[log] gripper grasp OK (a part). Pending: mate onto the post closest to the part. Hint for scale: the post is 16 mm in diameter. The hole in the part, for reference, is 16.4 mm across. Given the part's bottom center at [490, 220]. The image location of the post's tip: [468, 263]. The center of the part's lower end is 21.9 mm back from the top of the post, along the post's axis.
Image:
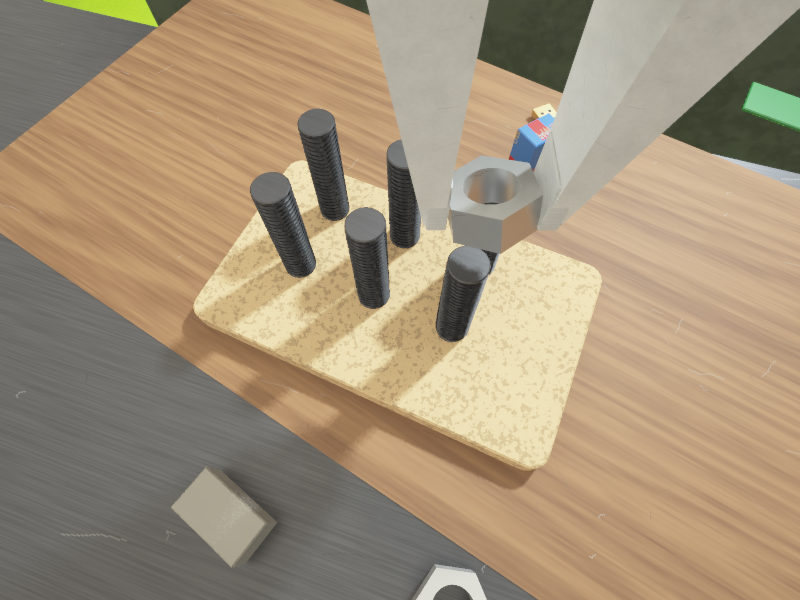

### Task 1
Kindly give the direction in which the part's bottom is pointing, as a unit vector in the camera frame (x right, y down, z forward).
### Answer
[0.14, 0.62, 0.78]
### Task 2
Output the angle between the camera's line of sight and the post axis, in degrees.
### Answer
30 degrees
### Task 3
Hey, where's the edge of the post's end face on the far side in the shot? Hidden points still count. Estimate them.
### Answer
[473, 246]
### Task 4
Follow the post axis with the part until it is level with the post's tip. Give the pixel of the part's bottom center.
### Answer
[479, 255]
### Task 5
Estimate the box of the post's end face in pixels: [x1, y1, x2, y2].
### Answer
[448, 246, 489, 282]
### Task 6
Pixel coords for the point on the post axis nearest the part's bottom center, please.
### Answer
[478, 229]
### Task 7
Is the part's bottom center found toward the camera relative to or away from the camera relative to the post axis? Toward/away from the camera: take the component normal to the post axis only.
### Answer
Away
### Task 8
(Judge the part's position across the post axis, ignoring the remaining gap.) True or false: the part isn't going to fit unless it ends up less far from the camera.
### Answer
True
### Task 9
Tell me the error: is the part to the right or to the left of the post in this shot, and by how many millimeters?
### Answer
To the right, 3 millimeters
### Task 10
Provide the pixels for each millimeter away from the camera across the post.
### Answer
2.5
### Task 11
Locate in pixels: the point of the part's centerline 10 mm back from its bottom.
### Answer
[491, 195]
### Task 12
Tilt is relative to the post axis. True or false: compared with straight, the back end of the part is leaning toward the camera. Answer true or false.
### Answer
false
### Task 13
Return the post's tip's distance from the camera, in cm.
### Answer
16.6 cm
